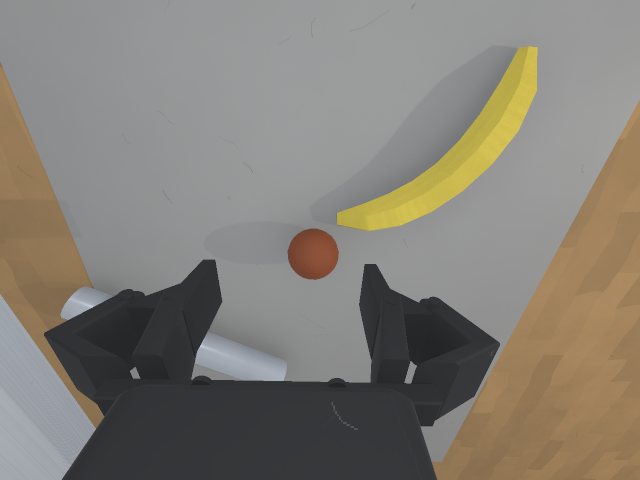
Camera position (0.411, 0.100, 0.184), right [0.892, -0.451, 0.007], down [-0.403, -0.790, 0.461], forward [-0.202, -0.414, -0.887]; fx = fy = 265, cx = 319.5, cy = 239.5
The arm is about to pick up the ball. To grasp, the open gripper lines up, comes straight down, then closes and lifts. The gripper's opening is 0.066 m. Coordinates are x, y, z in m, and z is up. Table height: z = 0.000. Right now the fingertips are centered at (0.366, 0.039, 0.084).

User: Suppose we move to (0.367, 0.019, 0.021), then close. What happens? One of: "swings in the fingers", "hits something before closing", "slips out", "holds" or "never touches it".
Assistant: holds

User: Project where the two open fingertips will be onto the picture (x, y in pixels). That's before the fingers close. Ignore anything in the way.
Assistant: (267, 247) and (360, 250)

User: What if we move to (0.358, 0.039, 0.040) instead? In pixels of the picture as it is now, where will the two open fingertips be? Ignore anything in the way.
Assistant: (232, 243) and (339, 246)

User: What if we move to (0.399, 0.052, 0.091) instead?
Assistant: (262, 236) and (428, 241)

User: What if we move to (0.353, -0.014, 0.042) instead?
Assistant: (270, 307) and (364, 309)

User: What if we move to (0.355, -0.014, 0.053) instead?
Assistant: (270, 317) and (370, 319)

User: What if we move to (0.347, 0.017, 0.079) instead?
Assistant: (219, 319) and (343, 322)

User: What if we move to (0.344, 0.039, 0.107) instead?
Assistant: (156, 335) and (319, 338)

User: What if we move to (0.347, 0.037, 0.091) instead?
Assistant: (183, 309) and (327, 313)
